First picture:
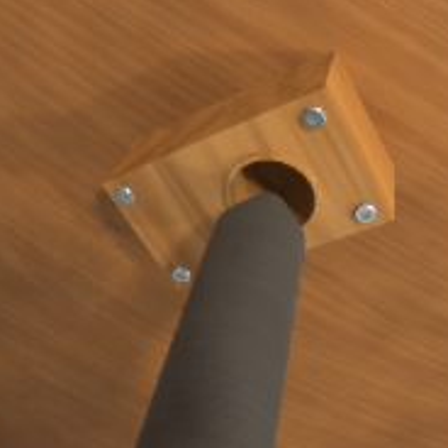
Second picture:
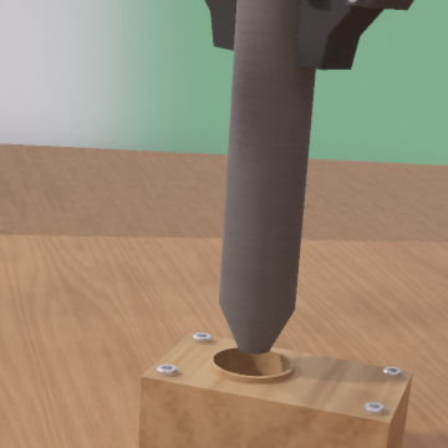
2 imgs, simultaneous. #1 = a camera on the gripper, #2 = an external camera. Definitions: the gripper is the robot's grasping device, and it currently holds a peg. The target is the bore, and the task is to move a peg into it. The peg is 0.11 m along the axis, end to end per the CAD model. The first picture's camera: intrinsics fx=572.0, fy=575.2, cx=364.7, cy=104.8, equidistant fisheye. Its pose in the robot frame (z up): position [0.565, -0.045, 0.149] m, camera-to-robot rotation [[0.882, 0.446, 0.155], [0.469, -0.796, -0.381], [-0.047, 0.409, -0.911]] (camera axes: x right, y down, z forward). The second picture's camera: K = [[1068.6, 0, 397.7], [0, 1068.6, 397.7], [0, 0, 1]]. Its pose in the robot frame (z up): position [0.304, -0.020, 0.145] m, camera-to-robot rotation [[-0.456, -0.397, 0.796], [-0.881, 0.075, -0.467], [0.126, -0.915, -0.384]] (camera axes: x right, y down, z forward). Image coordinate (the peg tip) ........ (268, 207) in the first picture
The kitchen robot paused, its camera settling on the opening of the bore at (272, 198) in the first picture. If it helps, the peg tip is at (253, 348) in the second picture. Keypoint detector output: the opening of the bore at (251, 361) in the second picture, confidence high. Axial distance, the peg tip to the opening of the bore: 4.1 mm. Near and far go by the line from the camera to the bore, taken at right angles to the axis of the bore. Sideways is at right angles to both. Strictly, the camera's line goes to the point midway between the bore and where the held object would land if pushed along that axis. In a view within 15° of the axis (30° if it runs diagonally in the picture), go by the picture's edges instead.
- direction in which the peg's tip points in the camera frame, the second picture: [-0.12, 0.93, 0.35]
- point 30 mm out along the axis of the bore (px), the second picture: (259, 262)
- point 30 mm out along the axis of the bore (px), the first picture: (246, 275)
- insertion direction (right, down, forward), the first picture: [0.05, -0.41, 0.91]

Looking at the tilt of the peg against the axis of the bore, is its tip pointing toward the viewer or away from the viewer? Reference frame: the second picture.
toward
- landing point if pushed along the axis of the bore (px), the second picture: (252, 361)
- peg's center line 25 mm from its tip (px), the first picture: (250, 275)
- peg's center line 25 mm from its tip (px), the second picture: (260, 265)
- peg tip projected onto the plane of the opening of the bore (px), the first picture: (271, 198)
